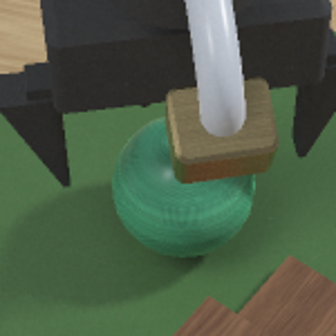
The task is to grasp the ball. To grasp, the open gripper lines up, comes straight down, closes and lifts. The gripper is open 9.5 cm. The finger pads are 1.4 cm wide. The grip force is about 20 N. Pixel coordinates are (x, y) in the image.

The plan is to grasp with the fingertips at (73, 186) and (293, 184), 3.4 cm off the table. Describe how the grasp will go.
It's held firmly, and lifts cleanly.
